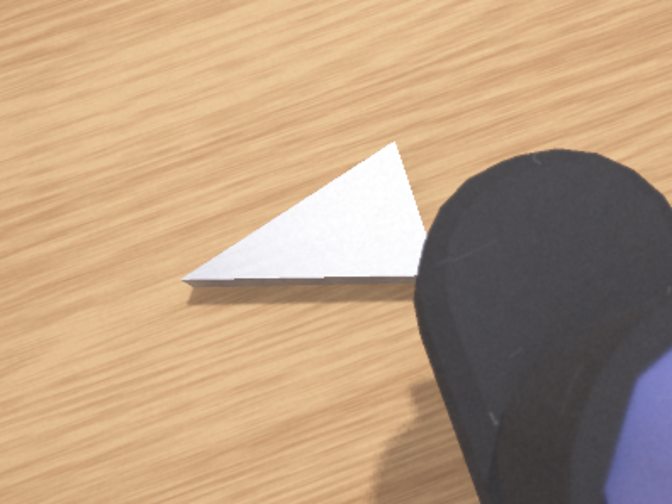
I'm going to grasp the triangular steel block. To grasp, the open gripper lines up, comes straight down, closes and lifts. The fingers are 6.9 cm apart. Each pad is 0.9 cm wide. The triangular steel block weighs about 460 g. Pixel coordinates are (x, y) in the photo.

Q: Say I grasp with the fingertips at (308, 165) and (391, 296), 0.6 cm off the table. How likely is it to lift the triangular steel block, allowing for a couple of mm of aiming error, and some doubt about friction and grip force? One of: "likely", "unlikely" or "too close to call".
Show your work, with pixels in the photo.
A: Way in: clear.
The fingers overlap it by 1.4 cm from their tips.
Width at the pads: 4.5 cm
Once gripped, the pads press on it about 15° from head-on.
Weight: about 460 g
Center of mass: (340, 236), 0.6 cm horizontally from the middle of where it's gripped
The pads can hold that.
Answer: likely
